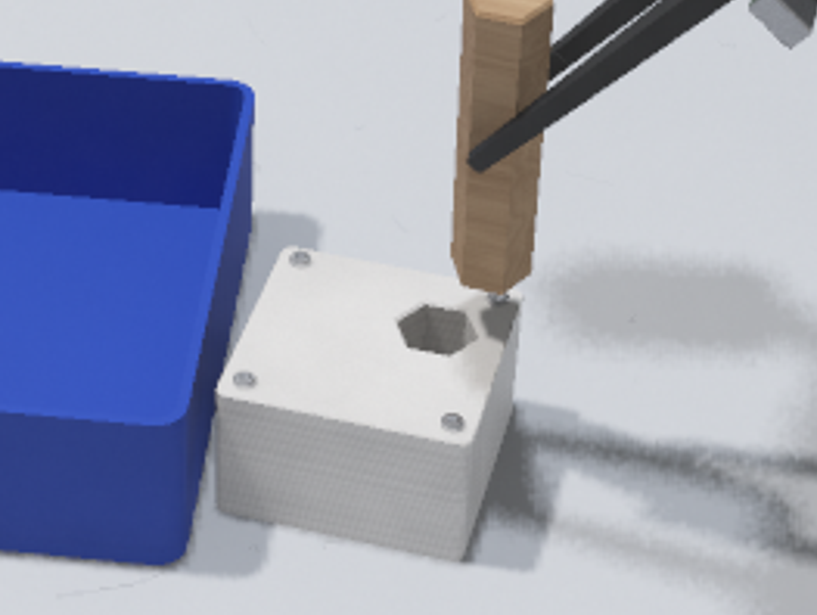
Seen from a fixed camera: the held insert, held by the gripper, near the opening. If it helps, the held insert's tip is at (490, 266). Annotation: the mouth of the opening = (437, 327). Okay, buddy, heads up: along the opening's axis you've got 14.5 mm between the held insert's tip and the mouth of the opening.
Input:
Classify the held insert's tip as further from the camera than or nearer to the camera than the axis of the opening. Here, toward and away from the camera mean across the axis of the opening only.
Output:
further
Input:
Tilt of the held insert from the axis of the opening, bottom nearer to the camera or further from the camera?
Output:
further
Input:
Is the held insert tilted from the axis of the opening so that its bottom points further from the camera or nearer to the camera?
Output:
further
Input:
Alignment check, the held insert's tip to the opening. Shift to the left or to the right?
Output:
left
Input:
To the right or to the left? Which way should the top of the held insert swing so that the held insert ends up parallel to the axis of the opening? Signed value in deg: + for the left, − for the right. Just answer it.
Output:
-1
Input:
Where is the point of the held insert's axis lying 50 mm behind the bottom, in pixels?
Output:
(500, 115)
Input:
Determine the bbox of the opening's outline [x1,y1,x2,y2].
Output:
[397, 302, 477, 353]
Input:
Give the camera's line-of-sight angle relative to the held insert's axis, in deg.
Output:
41°
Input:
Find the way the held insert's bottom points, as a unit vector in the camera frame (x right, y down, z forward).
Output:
[0.03, 0.66, 0.75]
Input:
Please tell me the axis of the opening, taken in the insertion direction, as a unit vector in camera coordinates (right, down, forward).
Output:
[-0.01, 0.80, 0.60]
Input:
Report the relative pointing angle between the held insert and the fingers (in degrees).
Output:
39°
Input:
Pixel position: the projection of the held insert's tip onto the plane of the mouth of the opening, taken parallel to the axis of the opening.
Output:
(486, 316)
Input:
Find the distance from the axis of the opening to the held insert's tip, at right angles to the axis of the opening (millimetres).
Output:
12.3 mm
